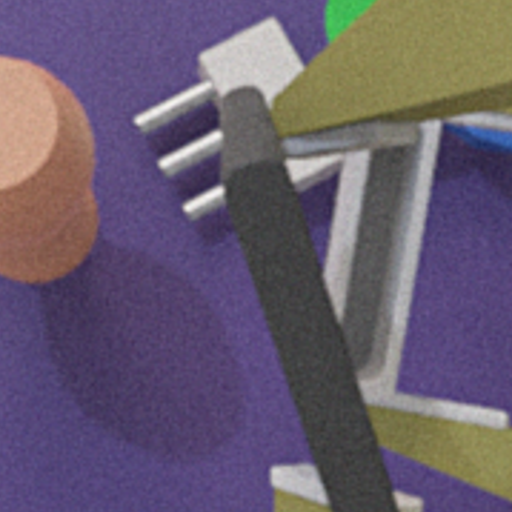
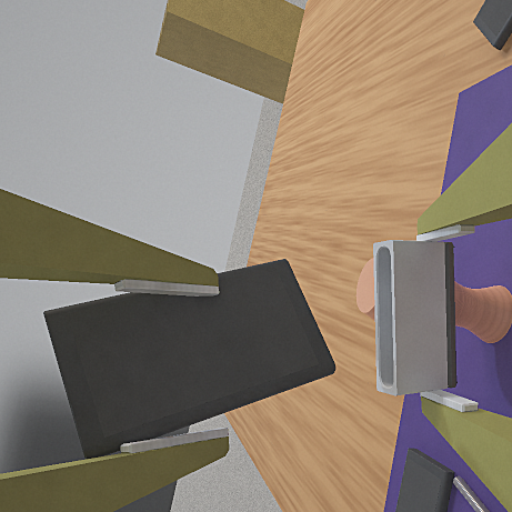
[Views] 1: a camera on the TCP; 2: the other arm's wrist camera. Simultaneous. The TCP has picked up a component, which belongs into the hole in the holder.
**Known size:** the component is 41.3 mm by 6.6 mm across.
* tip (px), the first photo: (282, 221)
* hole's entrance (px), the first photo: (380, 249)
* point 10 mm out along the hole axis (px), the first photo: (389, 249)
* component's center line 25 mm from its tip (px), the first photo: (291, 259)
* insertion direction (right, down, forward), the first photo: [0.02, -0.02, 1.00]
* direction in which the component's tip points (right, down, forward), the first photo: [0.04, -0.24, 0.97]
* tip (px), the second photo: (308, 314)
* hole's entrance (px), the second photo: (384, 317)
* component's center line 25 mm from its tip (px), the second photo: (231, 336)
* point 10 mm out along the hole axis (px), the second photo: (355, 319)
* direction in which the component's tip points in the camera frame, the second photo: [0.82, -0.24, 0.52]
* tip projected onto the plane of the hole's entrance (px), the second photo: (358, 312)
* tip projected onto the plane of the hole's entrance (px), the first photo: (274, 223)
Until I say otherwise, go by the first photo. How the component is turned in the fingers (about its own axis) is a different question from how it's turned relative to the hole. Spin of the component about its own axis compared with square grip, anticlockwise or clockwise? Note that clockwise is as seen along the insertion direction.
anticlockwise
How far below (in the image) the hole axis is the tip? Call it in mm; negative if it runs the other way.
-4.1
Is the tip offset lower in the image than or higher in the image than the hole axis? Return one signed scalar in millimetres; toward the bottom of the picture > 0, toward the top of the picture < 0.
-4.1
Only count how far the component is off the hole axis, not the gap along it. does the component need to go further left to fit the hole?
no
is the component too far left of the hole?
yes
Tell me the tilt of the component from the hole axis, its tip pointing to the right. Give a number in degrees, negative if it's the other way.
+1
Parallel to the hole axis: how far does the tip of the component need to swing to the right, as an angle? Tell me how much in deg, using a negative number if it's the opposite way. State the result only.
-1
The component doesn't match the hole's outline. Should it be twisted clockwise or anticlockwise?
clockwise
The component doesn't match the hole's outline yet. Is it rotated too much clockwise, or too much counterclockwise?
It's rotated too much counterclockwise.
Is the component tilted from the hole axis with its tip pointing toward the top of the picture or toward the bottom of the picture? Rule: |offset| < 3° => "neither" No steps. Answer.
up
